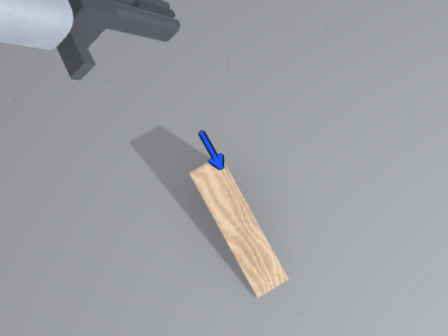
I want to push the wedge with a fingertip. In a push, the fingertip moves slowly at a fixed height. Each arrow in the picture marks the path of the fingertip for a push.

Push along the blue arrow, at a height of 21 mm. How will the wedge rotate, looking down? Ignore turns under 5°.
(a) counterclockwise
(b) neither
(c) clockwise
b
